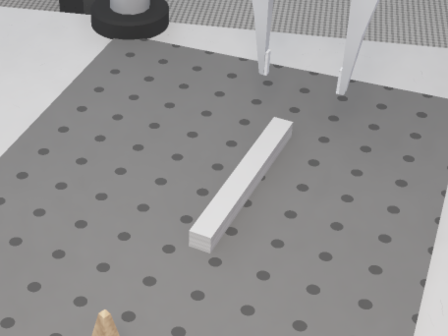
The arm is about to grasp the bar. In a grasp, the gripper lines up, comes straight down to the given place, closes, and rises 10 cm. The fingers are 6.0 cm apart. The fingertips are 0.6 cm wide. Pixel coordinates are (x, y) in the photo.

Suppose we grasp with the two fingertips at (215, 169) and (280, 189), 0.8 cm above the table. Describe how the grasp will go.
It's held firmly, and lifts cleanly.
